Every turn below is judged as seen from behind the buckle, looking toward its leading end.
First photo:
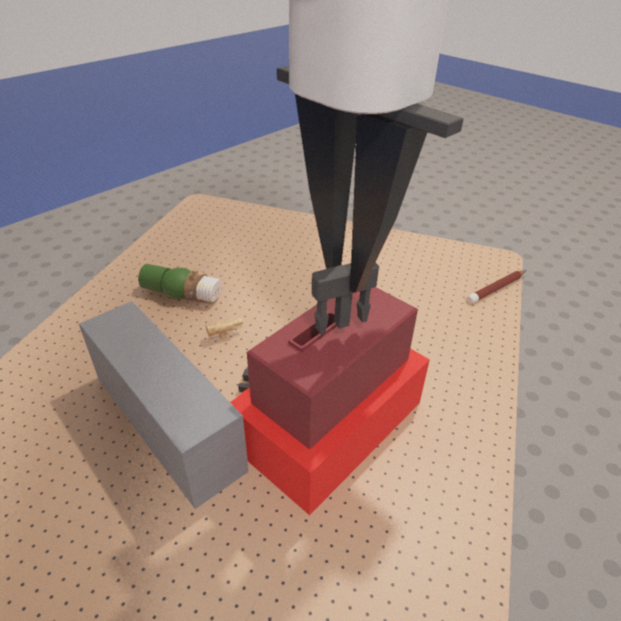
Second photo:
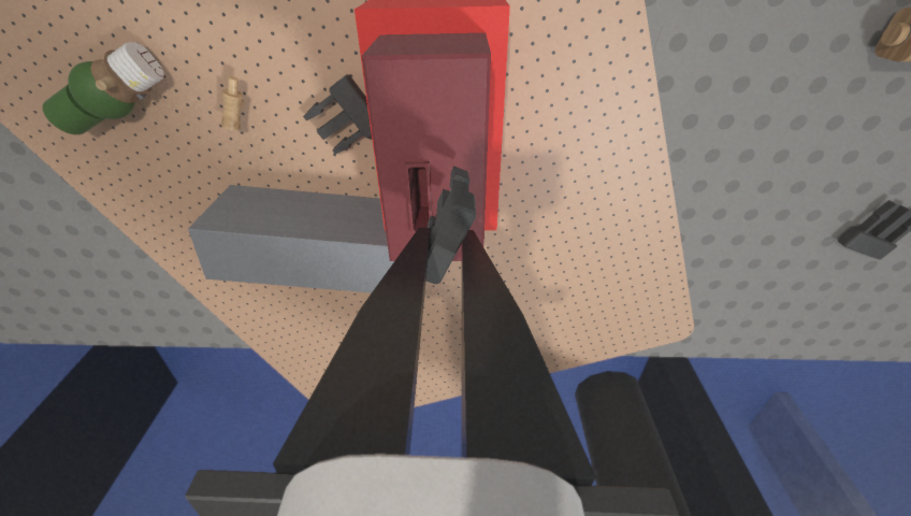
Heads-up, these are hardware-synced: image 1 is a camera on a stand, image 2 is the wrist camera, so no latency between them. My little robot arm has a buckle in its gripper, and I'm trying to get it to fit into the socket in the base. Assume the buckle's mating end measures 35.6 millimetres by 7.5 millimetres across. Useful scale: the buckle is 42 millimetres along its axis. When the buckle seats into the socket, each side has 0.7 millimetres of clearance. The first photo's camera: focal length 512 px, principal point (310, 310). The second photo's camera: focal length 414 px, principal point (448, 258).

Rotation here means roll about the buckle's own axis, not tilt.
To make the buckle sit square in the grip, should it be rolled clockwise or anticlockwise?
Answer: Anticlockwise
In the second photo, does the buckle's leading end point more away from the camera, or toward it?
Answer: Away
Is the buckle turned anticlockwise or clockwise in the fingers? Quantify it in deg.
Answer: 20° clockwise
